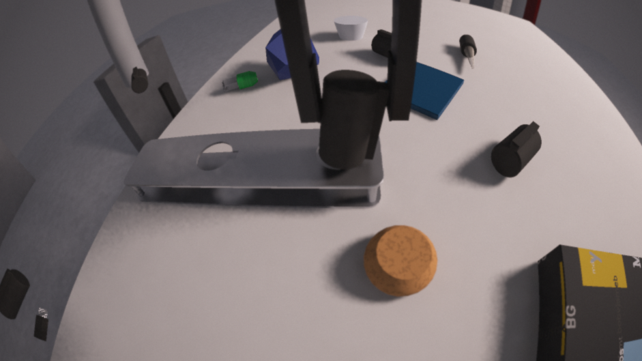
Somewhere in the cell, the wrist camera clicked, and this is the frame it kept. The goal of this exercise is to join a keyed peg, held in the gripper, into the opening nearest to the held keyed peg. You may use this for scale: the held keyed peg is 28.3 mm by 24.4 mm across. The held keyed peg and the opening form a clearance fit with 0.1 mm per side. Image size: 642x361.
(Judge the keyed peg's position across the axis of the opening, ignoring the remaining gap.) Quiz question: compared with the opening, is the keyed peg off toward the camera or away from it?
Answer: Toward it
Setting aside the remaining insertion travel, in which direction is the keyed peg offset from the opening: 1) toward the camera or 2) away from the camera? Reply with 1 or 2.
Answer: 1
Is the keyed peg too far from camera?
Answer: No
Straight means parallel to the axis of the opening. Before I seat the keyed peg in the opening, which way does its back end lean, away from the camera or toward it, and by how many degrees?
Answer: Away from the camera, by 4 degrees.
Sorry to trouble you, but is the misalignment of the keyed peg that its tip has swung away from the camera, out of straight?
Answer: No
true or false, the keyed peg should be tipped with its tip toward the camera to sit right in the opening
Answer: false
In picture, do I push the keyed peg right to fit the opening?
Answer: No
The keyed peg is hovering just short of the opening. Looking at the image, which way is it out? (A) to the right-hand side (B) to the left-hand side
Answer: A
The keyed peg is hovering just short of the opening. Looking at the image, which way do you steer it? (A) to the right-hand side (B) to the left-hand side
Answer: B
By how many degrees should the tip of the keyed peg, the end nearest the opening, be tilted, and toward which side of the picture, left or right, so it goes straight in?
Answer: 8° to the right
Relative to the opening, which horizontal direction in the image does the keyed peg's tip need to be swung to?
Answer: Right
